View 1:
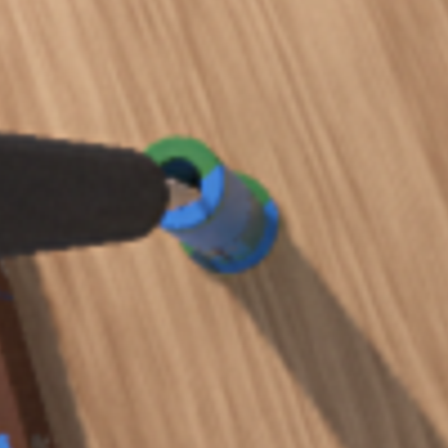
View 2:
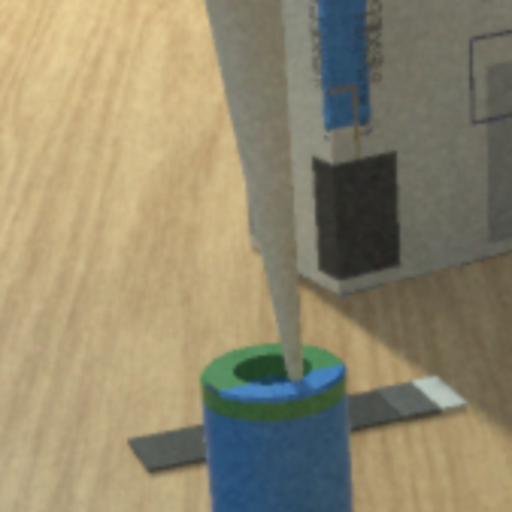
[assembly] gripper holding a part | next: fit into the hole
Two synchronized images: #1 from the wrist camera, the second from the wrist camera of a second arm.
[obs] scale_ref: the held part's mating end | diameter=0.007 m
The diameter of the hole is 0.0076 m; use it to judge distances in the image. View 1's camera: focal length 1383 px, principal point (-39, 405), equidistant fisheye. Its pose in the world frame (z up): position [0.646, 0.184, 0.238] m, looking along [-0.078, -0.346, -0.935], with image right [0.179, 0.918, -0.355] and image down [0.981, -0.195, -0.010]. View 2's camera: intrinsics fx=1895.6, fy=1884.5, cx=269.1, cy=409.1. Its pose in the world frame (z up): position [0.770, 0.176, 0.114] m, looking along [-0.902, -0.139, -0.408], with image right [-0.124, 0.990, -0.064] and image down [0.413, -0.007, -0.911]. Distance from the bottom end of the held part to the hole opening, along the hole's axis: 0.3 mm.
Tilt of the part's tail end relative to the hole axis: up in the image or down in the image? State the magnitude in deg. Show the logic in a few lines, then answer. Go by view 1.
Tip at (197, 195)
50 mm back along its center line: (104, 194)
If it were straight, that would be at (108, 124)
The difference has a component of 69.0 px down in the image
At about 9.01 px/mm, that's 69.0 / 9.01 = 7.7 mm
Its tail end leans asin(7.7 / 50) = 9° that way, so its tip points up in the image
Answer: Down, 9°

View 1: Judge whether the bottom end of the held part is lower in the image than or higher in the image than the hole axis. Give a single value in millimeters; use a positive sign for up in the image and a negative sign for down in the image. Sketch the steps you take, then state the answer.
Tip at (197, 195), hole at (176, 182)
Gap along the axis ≈ 0.3 mm
Pushed straight in, it lands at (197, 195)
Its miss has a component of 14.3 px down in the image
Scale that way ≈ 6.84 px/mm
Offset = 14.3 / 6.84 = 2.1 mm
Answer: -2.1

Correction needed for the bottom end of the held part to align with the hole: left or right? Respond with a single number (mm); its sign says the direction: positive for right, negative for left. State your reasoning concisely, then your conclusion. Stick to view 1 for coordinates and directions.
Tip at (197, 195), hole at (176, 182)
Gap along the axis ≈ 0.3 mm
Pushed straight in, it lands at (197, 195)
Its miss has a component of 20.6 px right
Scale that way ≈ 6.8 px/mm
Offset = 20.6 / 6.8 = 3.0 mm
Answer: -3.0
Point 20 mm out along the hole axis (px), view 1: (145, 157)
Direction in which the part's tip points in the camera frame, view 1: [0.36, -0.14, 0.92]
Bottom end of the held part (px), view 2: (296, 377)
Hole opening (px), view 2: (272, 369)
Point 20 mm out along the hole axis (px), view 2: (258, 167)
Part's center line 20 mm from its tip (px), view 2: (269, 185)
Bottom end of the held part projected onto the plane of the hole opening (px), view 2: (296, 379)

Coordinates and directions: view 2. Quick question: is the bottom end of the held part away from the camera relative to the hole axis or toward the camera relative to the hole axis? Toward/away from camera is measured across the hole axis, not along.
Toward

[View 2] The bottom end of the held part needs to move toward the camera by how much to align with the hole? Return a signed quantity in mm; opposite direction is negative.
-3.0
